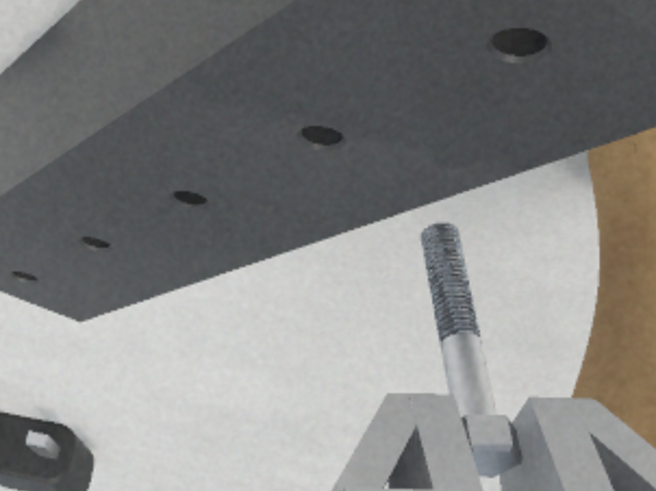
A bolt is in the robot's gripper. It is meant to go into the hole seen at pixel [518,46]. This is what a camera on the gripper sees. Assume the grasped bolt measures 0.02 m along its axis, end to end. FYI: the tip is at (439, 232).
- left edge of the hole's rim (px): (491, 44)
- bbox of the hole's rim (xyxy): [491, 31, 546, 60]
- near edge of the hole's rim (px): (521, 31)
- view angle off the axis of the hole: 56°
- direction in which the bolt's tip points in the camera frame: [0.03, -0.80, 0.60]
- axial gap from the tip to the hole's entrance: 6 mm
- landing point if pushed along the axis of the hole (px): (448, 161)
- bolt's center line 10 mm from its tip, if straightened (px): (423, 353)
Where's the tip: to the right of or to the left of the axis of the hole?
left
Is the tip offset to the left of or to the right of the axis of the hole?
left
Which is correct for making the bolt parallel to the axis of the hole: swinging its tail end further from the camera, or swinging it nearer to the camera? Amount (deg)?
13° further
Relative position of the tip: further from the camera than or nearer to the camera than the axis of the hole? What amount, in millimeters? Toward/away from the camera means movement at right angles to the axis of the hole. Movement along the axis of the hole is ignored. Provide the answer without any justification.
17 mm further
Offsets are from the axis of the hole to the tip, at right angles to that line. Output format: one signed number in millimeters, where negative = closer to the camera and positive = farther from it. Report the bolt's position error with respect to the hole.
17
